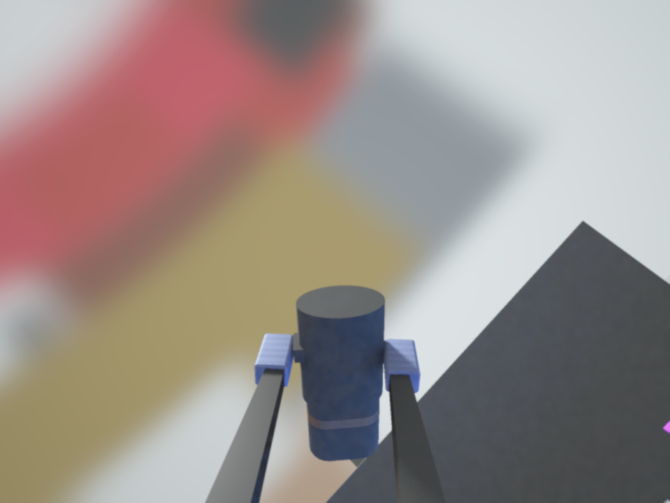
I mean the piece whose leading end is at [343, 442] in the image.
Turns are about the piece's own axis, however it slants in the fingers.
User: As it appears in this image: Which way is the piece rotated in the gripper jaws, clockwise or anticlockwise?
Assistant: Anticlockwise
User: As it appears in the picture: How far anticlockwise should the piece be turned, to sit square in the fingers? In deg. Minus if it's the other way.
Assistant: -8
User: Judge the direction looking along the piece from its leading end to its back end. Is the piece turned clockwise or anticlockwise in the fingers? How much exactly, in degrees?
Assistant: 8 degrees clockwise
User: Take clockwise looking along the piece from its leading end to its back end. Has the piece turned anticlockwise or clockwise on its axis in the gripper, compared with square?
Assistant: Clockwise
